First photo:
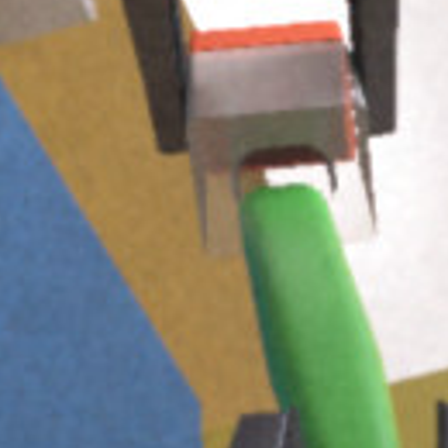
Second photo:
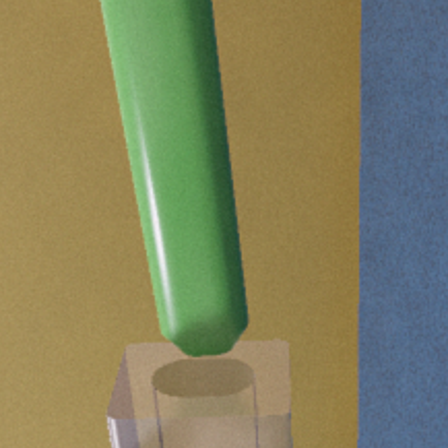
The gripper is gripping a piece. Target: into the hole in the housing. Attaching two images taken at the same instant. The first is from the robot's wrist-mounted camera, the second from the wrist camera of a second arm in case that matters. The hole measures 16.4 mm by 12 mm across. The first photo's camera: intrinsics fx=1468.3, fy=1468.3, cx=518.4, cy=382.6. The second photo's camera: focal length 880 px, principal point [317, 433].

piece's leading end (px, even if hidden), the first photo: [280, 204]
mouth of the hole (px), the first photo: [284, 182]
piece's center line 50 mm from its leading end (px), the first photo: [318, 342]
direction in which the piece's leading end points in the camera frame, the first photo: [-0.23, -0.45, 0.86]
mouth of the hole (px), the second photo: [203, 376]
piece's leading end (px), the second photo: [208, 347]
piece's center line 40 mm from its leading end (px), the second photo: [169, 84]
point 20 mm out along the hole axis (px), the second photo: [192, 259]
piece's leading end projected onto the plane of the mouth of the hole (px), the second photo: [210, 371]
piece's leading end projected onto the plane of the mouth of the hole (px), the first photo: [279, 193]

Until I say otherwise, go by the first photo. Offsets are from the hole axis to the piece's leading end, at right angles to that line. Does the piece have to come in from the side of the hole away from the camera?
Yes

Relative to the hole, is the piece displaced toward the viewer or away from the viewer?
Away from the viewer

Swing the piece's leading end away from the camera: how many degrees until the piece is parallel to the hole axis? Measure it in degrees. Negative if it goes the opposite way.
-1

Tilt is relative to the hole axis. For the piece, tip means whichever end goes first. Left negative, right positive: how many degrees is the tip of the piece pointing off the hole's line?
-3°

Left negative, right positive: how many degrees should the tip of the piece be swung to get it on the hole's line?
3°

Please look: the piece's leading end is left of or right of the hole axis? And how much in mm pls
left, 1.0 mm

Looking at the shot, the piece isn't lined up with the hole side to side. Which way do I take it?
Right

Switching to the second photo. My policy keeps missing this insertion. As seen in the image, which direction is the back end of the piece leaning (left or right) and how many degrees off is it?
Left, 3 degrees

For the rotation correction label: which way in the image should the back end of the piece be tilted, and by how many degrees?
Right, 3°
